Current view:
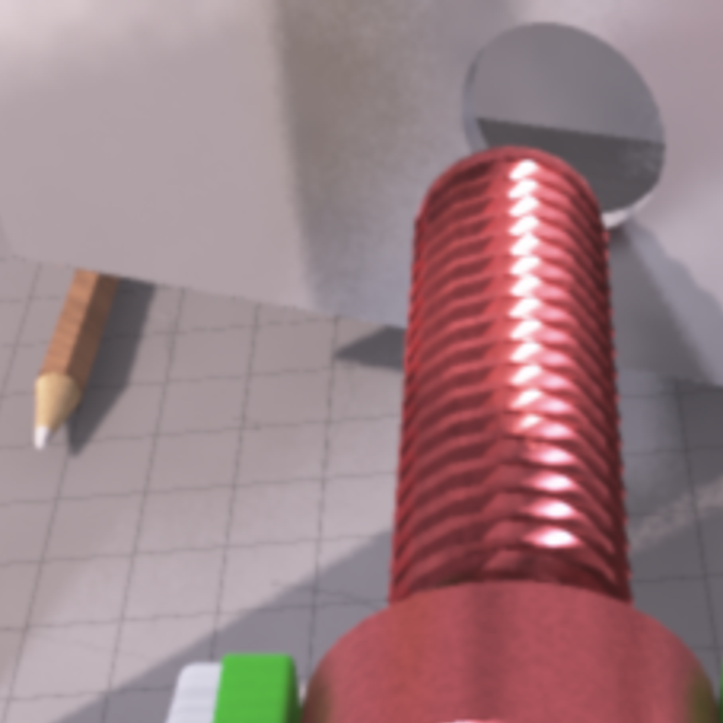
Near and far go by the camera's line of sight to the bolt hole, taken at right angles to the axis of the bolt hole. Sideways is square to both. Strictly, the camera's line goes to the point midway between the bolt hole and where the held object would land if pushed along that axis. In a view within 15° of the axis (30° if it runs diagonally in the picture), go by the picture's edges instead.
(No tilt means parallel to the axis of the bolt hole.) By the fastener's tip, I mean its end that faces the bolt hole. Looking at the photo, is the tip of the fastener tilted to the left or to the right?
To the left.
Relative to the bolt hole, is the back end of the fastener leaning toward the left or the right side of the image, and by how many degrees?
Toward the right side, 18 degrees
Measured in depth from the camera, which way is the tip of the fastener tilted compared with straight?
Away from the camera
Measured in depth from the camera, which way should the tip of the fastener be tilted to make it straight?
Toward the camera
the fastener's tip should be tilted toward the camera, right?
yes
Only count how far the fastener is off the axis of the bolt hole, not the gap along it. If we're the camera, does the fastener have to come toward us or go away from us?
toward us
